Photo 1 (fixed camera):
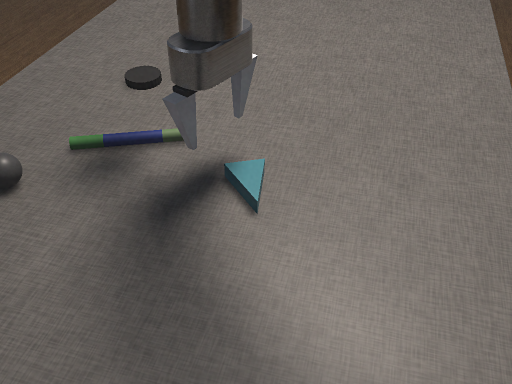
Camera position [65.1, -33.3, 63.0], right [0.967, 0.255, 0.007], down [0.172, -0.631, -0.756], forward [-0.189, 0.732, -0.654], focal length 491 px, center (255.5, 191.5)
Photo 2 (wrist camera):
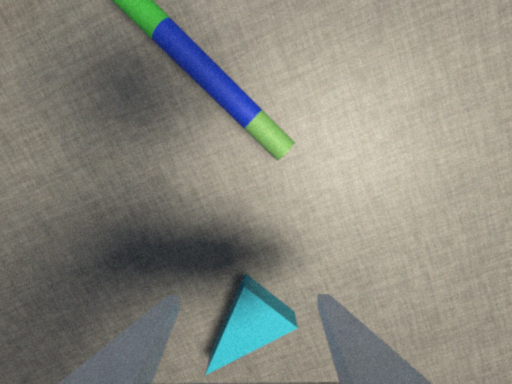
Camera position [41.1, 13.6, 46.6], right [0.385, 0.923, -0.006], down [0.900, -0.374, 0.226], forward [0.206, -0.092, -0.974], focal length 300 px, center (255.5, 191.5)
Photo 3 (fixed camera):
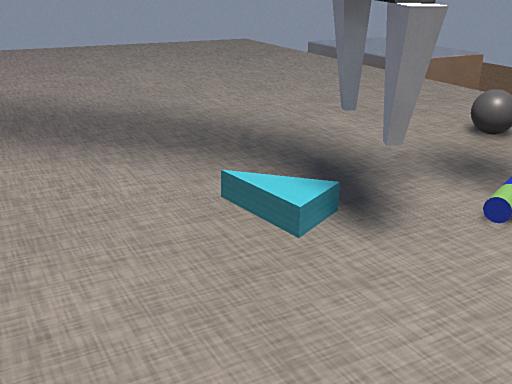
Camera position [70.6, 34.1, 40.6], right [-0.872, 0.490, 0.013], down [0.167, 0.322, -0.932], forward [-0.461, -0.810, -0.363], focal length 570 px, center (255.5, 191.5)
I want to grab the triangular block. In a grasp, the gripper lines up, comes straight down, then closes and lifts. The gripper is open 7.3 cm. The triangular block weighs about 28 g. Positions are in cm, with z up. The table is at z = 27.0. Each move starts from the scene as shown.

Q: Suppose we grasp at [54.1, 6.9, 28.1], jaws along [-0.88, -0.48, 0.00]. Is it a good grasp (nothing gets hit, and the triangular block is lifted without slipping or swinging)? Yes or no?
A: Yes

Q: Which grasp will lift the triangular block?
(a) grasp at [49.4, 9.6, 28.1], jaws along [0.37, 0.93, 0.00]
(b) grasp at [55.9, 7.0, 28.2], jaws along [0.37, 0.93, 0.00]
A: (b)

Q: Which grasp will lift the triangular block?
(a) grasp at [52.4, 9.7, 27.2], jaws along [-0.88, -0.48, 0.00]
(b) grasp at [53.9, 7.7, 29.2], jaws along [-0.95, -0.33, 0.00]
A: (a)

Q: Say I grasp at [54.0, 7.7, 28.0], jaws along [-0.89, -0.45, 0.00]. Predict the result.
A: It's held firmly, and lifts cleanly.

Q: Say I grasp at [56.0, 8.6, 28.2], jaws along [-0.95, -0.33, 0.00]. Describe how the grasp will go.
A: A finger hits the triangular block on the way in.

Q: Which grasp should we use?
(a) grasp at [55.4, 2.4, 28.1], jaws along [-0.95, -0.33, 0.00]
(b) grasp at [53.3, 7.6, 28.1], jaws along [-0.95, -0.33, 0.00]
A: (b)

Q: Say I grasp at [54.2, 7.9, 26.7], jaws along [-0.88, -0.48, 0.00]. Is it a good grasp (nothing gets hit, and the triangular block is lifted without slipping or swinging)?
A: No.
